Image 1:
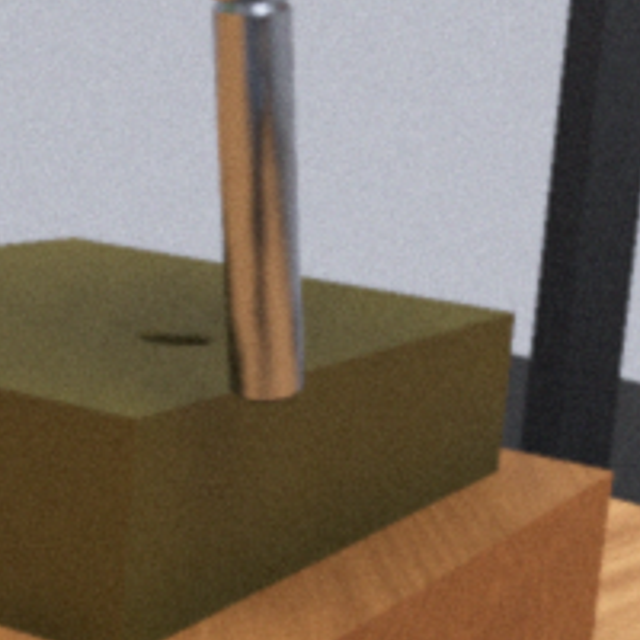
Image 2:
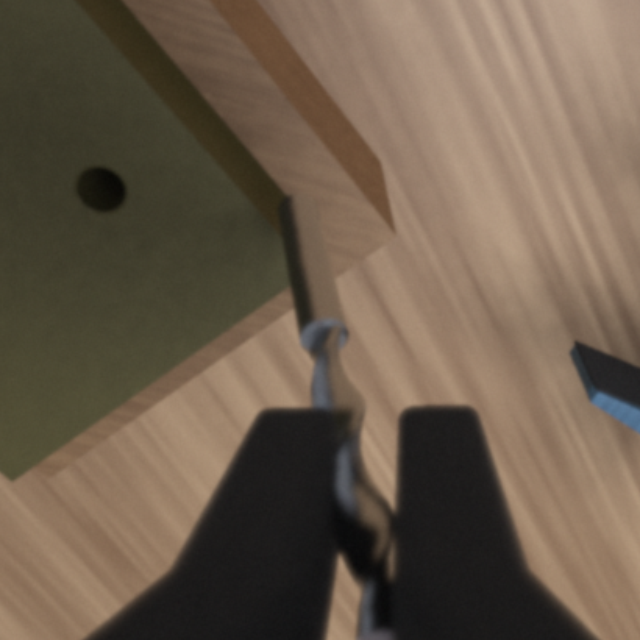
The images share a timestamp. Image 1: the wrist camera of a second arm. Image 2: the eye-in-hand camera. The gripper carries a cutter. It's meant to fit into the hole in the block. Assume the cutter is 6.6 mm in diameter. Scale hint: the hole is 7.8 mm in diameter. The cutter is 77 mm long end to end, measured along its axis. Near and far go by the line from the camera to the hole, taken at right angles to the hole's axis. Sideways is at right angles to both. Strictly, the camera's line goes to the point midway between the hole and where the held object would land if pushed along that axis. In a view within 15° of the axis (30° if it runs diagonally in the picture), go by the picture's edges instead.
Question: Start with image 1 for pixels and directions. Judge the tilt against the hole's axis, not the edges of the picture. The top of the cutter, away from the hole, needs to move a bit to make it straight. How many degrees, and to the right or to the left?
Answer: 7° to the right
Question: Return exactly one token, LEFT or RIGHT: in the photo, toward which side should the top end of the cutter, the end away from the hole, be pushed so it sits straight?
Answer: RIGHT
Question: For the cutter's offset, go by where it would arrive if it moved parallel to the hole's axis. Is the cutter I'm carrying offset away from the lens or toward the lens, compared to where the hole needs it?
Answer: It's offset toward the lens.
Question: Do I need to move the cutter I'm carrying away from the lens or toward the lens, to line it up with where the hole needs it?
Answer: I need to move it away from the lens.
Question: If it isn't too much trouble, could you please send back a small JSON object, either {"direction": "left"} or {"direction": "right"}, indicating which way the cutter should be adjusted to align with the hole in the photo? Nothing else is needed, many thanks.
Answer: {"direction": "left"}
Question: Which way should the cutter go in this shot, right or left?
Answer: It should go left.
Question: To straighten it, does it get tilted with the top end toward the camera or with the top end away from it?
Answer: Top away
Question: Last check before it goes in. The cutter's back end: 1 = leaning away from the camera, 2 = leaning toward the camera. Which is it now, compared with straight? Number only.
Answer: 2
